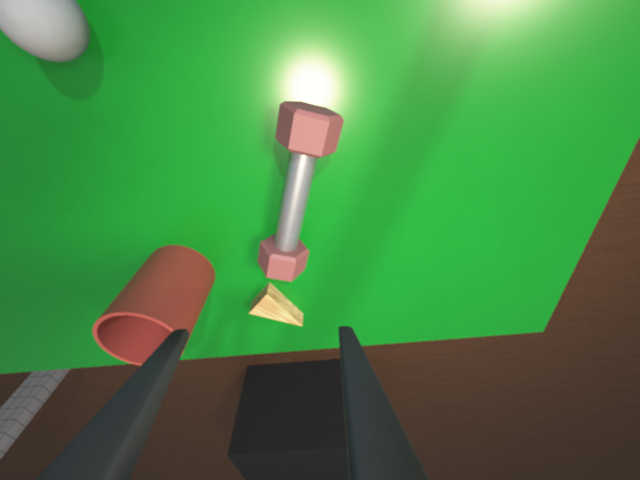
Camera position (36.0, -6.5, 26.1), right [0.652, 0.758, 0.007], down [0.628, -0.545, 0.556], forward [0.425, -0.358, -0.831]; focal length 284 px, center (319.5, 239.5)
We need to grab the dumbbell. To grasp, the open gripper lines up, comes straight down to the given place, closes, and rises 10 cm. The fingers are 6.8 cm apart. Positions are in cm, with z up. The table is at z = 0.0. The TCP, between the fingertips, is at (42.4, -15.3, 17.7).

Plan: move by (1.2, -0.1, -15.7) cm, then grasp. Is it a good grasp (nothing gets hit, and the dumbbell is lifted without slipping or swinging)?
Yes.

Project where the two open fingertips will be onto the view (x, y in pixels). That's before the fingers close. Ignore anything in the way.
(262, 200) and (335, 198)

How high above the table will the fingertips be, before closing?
2.0 cm

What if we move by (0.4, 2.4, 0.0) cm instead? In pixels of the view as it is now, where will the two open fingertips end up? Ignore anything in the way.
(228, 312) and (387, 309)

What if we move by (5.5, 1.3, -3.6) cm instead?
(297, 319) and (406, 317)

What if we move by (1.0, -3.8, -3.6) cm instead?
(188, 318) and (297, 316)

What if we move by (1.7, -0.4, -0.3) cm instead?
(214, 348) and (352, 345)

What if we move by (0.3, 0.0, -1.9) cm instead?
(207, 305) and (340, 302)

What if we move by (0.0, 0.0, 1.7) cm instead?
(172, 367) and (341, 364)

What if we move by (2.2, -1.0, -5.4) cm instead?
(239, 287) and (342, 285)

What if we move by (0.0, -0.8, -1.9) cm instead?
(193, 309) and (324, 306)
